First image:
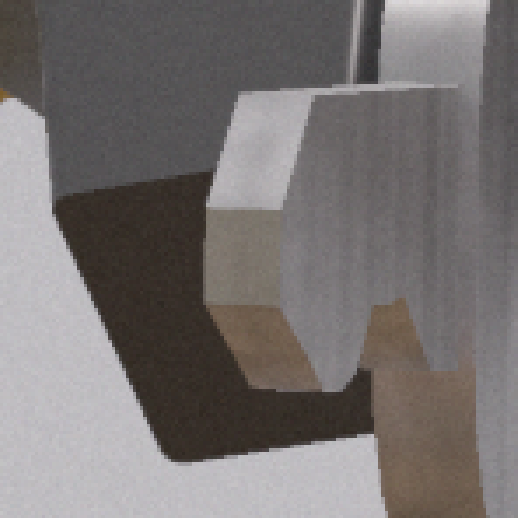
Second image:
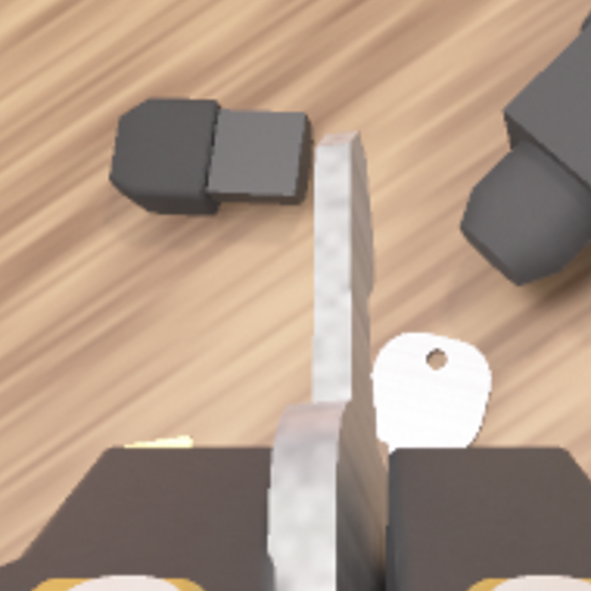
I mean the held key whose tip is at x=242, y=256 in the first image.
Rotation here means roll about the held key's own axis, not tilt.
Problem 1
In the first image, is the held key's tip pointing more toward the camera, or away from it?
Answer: toward
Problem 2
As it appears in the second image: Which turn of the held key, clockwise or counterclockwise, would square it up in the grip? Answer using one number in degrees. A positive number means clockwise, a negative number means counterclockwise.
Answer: 11
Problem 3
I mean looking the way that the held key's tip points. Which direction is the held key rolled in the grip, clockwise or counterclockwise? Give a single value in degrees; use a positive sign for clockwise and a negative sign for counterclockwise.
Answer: -11
